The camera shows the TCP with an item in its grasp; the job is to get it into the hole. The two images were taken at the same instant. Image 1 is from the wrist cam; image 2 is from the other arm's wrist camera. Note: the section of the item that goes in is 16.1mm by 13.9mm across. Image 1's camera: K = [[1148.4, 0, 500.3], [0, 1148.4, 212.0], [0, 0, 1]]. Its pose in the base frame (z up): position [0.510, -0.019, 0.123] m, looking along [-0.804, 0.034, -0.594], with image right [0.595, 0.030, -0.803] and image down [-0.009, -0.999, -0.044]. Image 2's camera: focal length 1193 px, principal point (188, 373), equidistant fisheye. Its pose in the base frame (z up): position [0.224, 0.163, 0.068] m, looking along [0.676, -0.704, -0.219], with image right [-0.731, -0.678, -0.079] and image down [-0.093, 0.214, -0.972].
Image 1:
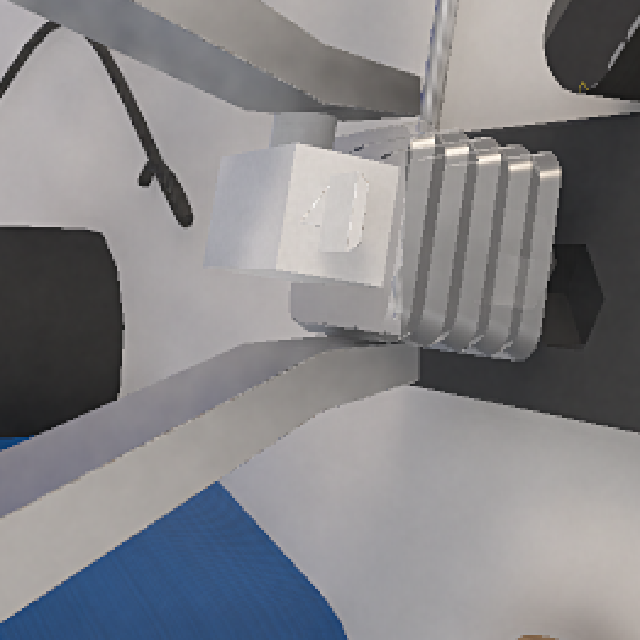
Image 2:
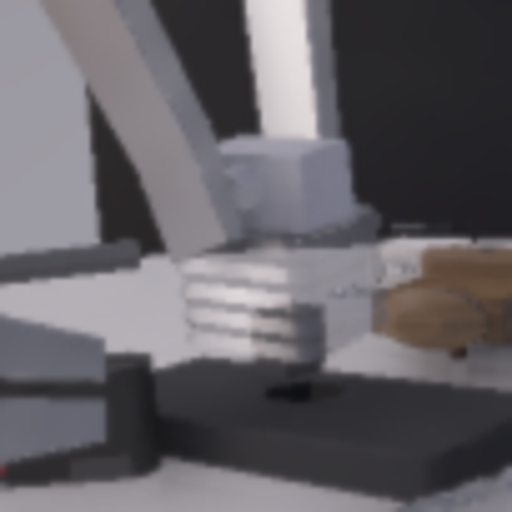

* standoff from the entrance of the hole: 6.9 mm
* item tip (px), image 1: (526, 263)
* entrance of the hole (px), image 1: (564, 296)
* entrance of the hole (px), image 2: (304, 391)
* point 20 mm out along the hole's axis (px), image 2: (299, 296)
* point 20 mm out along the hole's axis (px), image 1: (458, 295)
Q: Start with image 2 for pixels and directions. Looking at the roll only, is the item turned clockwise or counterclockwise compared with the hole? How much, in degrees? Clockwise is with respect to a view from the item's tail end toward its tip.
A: counterclockwise, 1 deg
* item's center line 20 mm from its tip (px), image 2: (281, 270)
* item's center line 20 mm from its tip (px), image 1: (413, 241)
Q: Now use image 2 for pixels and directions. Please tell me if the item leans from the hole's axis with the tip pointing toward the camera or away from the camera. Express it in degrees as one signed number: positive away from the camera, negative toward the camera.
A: 8
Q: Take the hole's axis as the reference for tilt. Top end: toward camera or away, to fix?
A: away
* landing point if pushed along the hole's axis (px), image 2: (294, 397)
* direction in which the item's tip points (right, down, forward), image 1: [0.82, 0.18, 0.54]
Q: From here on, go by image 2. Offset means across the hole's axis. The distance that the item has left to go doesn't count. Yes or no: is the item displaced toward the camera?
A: Yes
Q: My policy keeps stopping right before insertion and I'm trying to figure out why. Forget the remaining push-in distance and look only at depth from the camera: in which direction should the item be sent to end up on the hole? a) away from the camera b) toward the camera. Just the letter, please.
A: a
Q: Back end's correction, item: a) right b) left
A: a
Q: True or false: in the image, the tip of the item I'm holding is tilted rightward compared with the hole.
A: True
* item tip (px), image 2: (292, 364)
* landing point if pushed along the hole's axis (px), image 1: (561, 264)
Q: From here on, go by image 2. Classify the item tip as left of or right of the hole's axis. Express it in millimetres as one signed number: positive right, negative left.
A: -2.2
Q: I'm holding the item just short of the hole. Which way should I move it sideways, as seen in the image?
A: Right.
